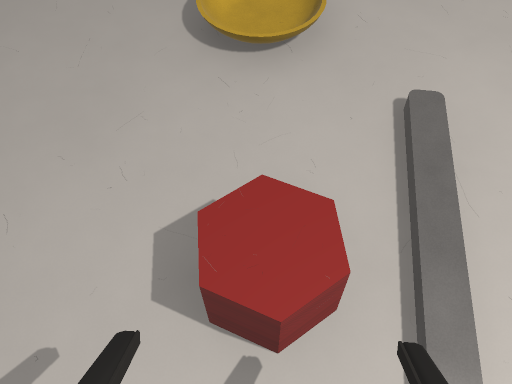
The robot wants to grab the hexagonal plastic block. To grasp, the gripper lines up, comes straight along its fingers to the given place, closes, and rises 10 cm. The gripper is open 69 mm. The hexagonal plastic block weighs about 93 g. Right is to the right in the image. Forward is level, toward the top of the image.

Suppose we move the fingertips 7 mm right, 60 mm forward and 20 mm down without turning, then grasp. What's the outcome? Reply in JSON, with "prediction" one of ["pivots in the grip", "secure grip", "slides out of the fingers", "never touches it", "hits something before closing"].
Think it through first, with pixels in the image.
Open fingertips: [191, 195] and [373, 200]
Their height above the table: 49 mm
Way in: clear.
Between the pads: nothing. They close 11 mm to the side of it.
Answer: {"prediction": "never touches it"}
